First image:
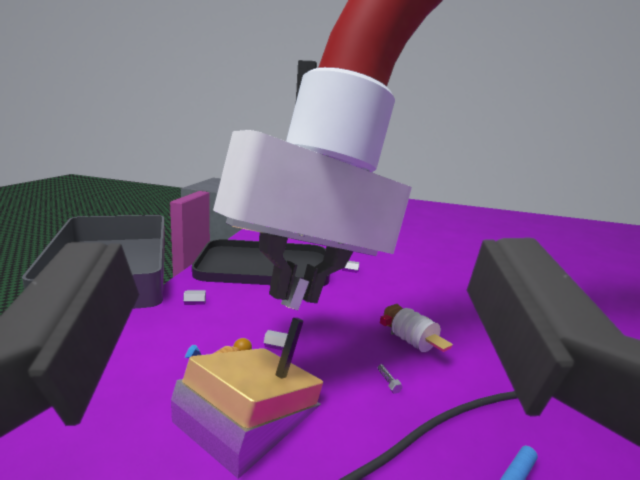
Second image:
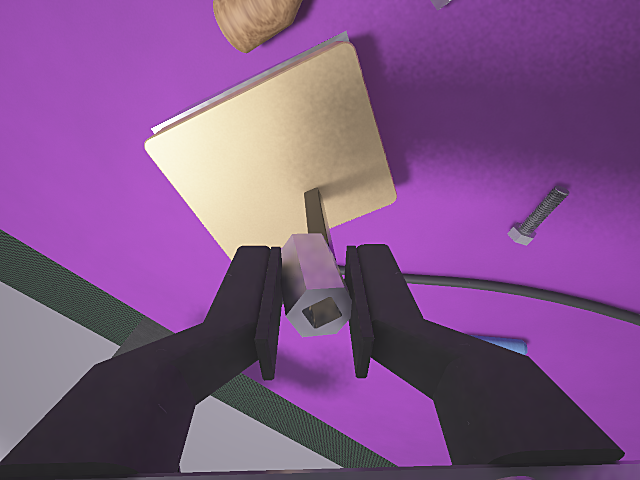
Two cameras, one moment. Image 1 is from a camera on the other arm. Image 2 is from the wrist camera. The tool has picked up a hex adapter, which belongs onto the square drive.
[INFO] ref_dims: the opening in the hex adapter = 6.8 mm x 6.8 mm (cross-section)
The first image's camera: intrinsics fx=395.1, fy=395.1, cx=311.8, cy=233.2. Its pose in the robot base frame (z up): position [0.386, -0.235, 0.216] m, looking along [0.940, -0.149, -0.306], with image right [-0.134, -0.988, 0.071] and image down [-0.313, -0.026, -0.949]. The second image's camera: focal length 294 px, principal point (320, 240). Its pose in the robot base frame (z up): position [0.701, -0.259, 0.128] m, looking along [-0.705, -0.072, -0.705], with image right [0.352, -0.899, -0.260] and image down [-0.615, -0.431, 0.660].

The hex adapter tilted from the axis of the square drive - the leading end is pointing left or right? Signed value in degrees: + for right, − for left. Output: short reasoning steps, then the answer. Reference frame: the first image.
Leading end at (289, 306)
20 mm back along its center line: (299, 281)
If it were straight, that would be at (297, 280)
The difference has a component of 1.9 px right
At about 1.37 px/mm, that's 1.9 / 1.37 = 1.4 mm
Its tail end leans asin(1.4 / 20) = 4° that way, so its leading end points left
Answer: -4
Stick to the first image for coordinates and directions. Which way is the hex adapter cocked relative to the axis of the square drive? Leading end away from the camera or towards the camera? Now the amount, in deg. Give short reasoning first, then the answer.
If it were straight, the hex adapter would be seen about 79° from end-on
It's seen about 85° from end-on
Its tail end leans 85 - 79 = 6° away from the camera, so its leading end points towards the camera
Answer: towards, 6 deg
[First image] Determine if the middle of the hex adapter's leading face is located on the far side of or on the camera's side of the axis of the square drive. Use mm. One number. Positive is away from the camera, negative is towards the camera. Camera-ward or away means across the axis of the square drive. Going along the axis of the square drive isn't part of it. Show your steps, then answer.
The first image: leading end at (289, 306), square drive at (298, 318)
The second image: leading end at (305, 254), square drive at (323, 259)
Let g be the gap along the axis, d the offset away from the first image's camera, and s the offset to the right in the first image
s ≈ -8.5 mm
In the first image it looks 6.1 mm out along the axis: 0.98 g + 0.21 d = 6.1
In the second image it looks -2.2 mm out along the axis: 0.63 g - 0.58 d + 0.52 s = -2.2
Solving: g = 5.7 mm, d = 2.4 mm
Answer: 2.4
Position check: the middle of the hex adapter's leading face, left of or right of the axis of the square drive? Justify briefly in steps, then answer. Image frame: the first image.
Leading end at (289, 306), square drive at (298, 318)
Gap along the axis ≈ 5.8 mm
Pushed straight on, it lands at (287, 314)
Its miss has a component of 11.7 px left
Scale that way ≈ 1.38 px/mm
Offset = 11.7 / 1.38 = 8.5 mm
Answer: left
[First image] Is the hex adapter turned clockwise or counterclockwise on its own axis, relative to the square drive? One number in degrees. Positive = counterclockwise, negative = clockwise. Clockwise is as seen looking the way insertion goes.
1
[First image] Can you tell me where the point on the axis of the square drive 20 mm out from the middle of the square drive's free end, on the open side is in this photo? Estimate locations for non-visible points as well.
(306, 292)
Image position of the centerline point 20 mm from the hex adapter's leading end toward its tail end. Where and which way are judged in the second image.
(320, 306)
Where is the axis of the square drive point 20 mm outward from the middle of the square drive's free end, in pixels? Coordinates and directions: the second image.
(331, 310)
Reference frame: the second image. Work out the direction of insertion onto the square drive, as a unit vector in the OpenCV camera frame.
[-0.09, -0.57, 0.82]
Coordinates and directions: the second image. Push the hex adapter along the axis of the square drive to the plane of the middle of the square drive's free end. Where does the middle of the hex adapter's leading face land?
(304, 242)
